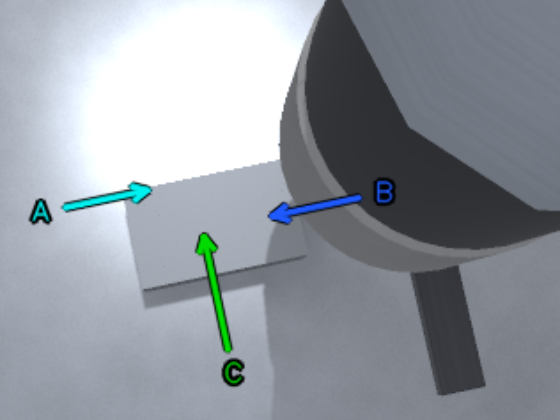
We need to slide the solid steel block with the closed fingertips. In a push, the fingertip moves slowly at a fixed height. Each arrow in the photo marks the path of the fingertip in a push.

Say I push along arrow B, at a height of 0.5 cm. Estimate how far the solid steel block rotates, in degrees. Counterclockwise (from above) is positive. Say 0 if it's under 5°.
0
